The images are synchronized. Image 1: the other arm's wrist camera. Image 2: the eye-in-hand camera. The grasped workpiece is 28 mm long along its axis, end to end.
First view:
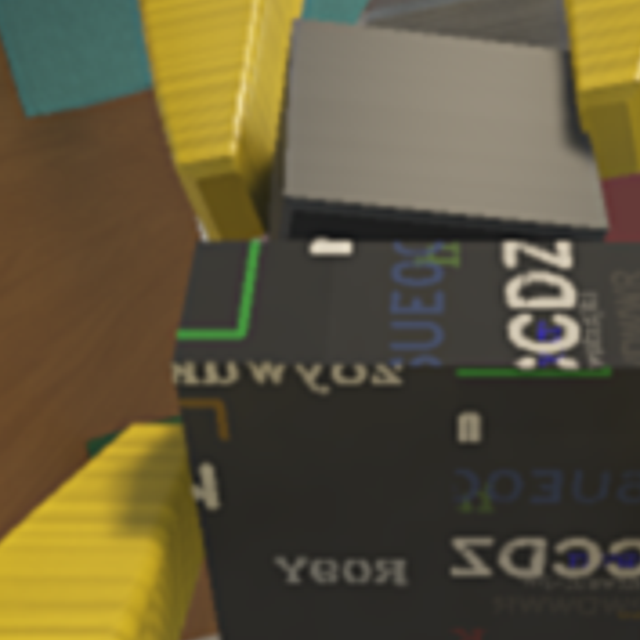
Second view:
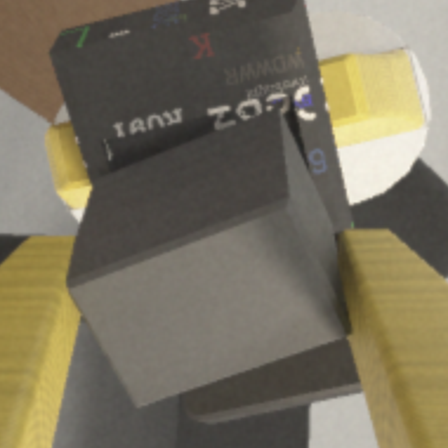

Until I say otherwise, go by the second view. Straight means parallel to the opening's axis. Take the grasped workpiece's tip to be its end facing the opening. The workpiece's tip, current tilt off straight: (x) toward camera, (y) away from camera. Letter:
x

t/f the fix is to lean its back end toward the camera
true

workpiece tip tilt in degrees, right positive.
2

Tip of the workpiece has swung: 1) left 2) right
2

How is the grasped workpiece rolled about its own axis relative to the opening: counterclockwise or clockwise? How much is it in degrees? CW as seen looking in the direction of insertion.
10° counterclockwise

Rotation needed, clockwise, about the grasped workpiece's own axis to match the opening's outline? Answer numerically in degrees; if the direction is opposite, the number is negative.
10

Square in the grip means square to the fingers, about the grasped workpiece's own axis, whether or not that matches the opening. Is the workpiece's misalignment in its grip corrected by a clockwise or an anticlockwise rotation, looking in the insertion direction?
Clockwise

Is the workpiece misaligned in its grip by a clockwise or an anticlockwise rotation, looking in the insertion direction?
Anticlockwise
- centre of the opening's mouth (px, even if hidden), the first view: [428, 348]
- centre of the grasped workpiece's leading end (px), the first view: [429, 297]
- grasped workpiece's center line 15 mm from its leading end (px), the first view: [422, 188]
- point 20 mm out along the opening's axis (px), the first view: [429, 204]
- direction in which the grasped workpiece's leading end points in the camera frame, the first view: [0.03, 0.69, -0.72]
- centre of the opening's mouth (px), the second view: [212, 180]
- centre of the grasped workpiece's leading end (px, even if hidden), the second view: [213, 198]
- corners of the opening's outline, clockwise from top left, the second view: [100, 140], [292, 94], [321, 218], [137, 259]
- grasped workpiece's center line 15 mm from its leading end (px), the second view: [210, 253]
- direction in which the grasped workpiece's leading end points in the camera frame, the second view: [0.04, -0.39, 0.92]
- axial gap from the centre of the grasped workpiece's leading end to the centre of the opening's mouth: 6.3 mm
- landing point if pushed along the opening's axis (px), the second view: [212, 181]
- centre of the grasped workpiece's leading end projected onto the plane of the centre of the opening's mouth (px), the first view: [428, 347]
